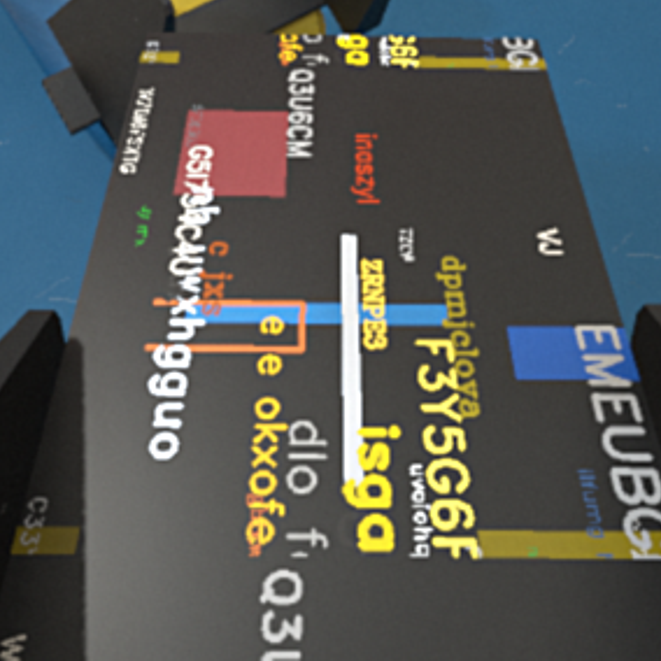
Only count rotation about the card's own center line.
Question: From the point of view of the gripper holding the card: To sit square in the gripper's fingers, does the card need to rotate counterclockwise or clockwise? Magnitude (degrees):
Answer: 1° counterclockwise
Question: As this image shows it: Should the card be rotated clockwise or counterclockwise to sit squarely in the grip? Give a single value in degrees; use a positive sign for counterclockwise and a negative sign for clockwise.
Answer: 1
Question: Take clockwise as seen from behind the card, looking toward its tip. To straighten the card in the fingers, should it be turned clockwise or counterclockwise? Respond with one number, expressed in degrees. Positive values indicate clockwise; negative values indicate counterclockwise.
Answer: -1
